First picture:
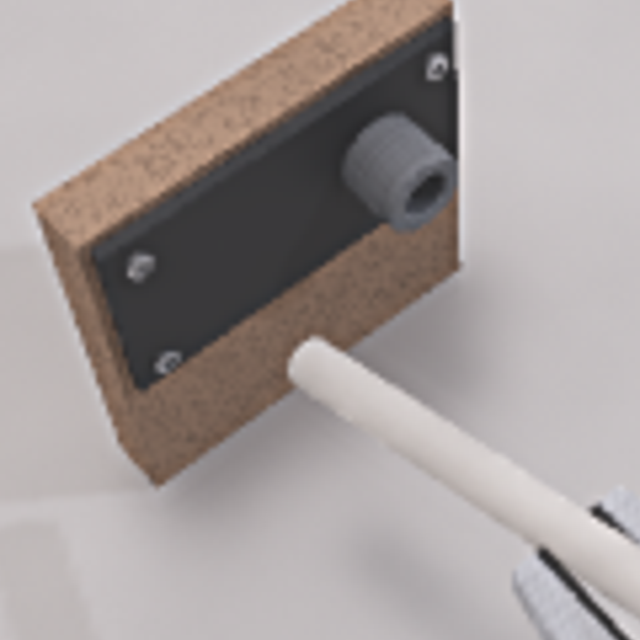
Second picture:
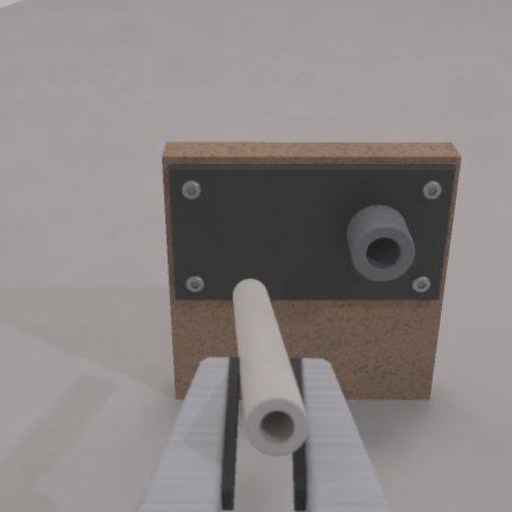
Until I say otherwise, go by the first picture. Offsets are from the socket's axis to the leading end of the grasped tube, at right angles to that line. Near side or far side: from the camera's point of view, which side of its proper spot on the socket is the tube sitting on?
Near side
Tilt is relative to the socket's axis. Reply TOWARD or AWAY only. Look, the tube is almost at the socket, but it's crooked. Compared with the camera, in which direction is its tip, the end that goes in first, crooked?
AWAY
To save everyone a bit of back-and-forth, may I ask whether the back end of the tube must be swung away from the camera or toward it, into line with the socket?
Away
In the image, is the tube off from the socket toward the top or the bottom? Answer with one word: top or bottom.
bottom
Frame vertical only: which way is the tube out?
Toward the bottom
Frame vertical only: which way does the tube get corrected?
Toward the top
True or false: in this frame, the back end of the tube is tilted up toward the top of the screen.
True
